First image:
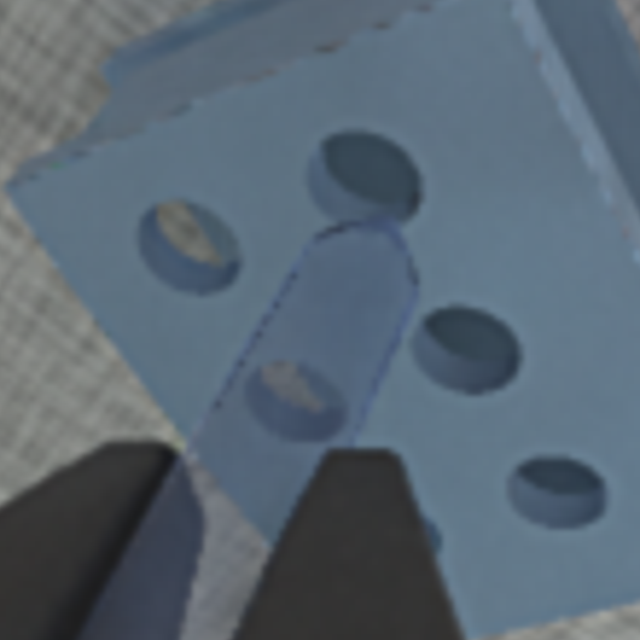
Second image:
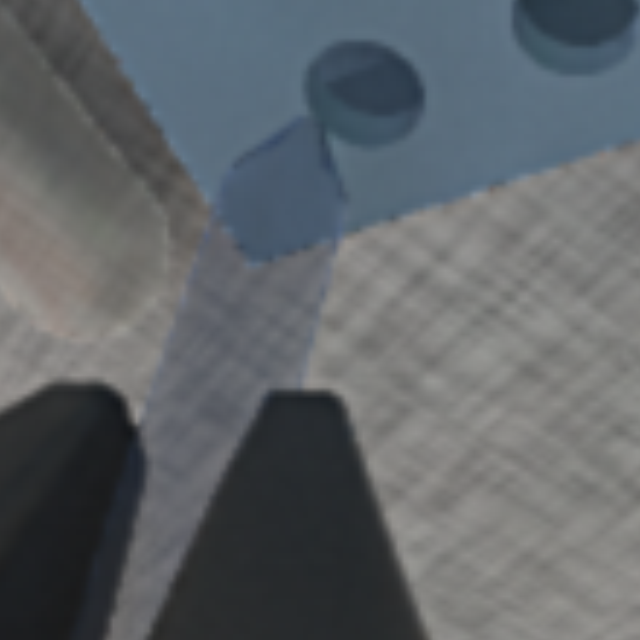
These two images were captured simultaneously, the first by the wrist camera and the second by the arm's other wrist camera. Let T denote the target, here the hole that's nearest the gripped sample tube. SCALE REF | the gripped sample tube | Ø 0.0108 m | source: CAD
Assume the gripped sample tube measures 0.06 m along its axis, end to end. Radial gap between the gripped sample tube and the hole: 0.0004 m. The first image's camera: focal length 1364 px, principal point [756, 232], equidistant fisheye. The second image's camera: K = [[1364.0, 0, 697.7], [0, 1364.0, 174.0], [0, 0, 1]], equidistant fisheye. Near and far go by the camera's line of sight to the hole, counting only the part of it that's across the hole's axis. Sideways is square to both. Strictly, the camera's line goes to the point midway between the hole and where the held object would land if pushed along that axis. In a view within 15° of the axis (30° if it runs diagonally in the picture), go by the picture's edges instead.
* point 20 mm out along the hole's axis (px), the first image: [308, 309]
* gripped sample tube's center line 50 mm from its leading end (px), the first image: [197, 602]
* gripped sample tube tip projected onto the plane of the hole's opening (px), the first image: [401, 189]
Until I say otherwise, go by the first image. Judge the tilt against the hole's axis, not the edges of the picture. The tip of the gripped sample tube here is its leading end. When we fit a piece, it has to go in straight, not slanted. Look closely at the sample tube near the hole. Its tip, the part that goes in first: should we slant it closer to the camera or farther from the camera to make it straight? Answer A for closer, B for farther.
A
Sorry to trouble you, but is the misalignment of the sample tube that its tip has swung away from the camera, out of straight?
Yes
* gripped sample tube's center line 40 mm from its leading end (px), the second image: [199, 486]
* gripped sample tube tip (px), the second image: [308, 127]
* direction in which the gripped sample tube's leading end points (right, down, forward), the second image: [-0.01, -0.64, 0.76]
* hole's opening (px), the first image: [363, 183]
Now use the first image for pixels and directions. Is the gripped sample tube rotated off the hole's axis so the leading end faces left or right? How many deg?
right, 4°
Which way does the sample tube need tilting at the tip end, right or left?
Left
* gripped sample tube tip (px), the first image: [386, 228]
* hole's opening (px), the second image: [363, 95]
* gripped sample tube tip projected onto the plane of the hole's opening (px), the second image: [325, 89]
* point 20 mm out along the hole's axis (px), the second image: [314, 220]
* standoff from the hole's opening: 6.7 mm
